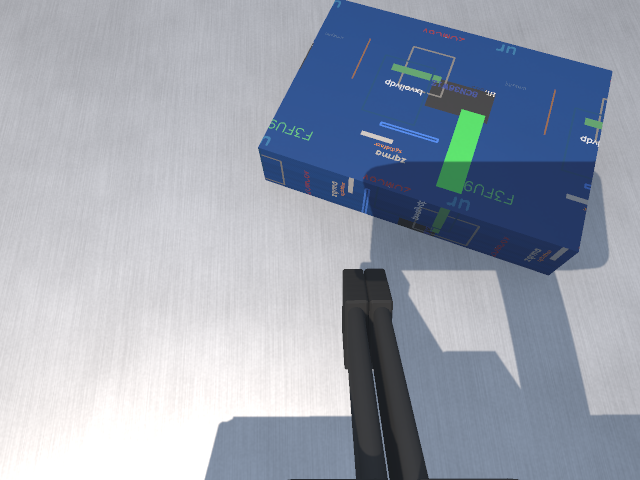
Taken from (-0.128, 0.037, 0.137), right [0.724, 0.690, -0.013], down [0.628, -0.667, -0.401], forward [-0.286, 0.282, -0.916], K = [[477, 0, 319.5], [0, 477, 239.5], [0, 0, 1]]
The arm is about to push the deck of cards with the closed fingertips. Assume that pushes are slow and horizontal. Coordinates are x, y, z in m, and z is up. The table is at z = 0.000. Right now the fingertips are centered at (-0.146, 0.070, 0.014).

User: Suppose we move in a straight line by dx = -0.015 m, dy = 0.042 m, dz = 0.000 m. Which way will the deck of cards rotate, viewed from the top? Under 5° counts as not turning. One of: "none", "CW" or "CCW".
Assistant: none
